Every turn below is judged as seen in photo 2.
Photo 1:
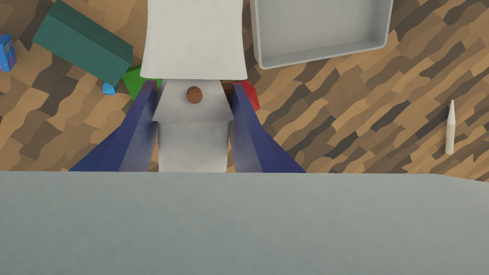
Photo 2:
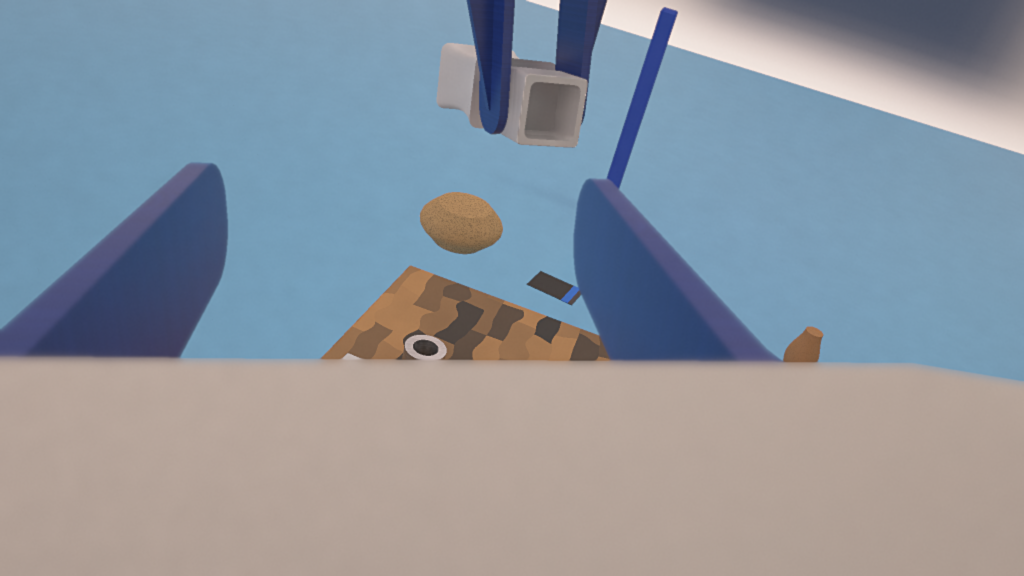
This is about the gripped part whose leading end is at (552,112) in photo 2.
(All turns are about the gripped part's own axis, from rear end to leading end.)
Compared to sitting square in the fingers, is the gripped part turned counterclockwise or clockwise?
Clockwise
